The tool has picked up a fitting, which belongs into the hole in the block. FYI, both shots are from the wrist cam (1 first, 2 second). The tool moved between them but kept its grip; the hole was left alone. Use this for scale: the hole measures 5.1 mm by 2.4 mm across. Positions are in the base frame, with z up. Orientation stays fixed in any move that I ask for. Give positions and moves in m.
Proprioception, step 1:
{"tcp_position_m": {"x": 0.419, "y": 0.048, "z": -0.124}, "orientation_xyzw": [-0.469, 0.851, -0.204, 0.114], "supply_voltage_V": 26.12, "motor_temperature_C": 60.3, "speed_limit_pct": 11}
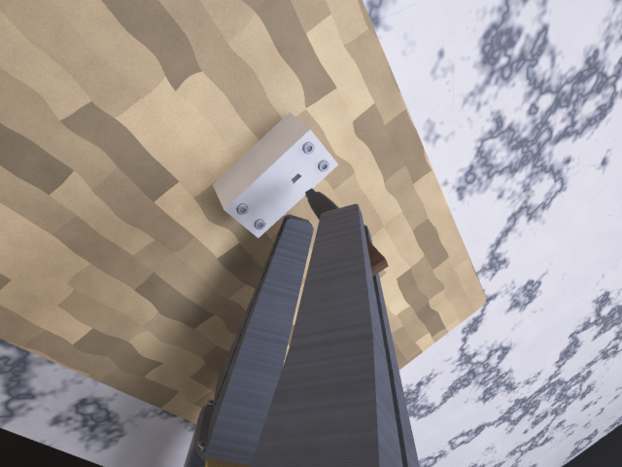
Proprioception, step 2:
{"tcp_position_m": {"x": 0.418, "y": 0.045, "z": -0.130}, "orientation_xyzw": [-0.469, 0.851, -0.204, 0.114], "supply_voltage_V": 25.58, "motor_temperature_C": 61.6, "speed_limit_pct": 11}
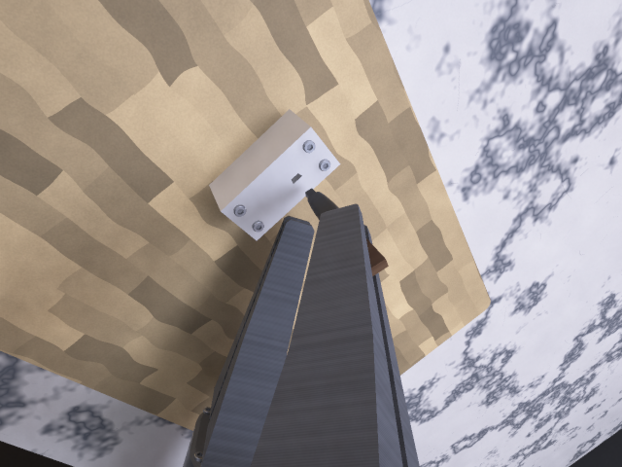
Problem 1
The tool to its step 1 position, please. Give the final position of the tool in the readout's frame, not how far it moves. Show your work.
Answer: Now at {"x": 0.418, "y": 0.045, "z": -0.130}
Move by {"x": 0.001, "y": 0.003, "z": 0.006}
x: 0.418 + 0.001 = 0.419
y: 0.045 + 0.003 = 0.048
z: -0.130 + 0.006 = -0.124
=> {"x": 0.419, "y": 0.048, "z": -0.124}

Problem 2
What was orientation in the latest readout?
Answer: [-0.469, 0.851, -0.204, 0.114]
